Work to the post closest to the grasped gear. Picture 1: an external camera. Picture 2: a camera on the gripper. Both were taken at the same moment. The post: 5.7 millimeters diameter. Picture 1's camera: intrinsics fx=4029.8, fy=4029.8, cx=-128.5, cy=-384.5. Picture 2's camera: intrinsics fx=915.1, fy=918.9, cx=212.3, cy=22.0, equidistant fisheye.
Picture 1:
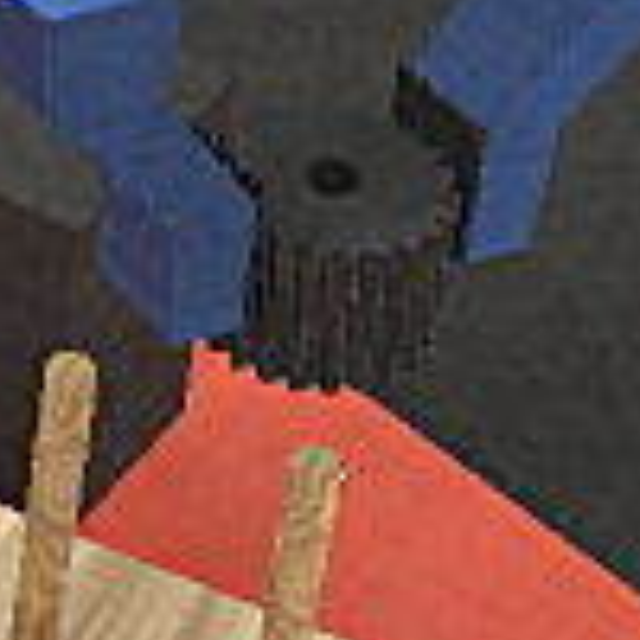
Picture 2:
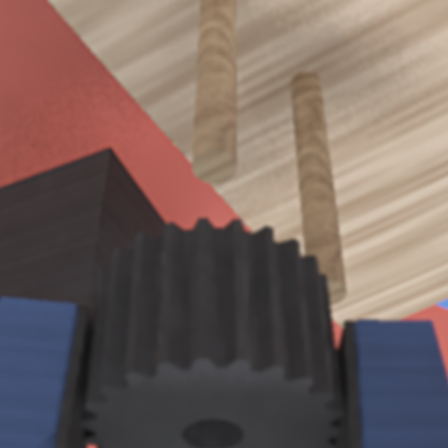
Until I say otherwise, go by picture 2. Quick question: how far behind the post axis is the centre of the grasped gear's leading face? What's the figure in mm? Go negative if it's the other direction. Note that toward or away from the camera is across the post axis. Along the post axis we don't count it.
5
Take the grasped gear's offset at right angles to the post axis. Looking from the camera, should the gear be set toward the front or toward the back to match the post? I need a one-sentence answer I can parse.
It should be set toward the front.
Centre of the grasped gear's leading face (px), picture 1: [310, 311]
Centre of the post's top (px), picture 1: [317, 462]
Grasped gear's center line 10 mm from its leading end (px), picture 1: [322, 238]
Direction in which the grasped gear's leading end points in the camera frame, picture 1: [-0.07, 0.86, 0.51]
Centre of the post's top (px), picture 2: [214, 167]
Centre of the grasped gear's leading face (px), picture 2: [212, 299]
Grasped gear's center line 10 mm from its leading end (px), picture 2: [212, 369]
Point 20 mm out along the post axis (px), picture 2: [212, 289]
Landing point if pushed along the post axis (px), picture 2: [214, 197]
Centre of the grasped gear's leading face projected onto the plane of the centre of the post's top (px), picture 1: [289, 432]
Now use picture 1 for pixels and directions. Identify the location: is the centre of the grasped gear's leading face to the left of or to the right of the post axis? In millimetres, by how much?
4 mm left
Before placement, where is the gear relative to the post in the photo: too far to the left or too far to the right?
It's too far to the left.
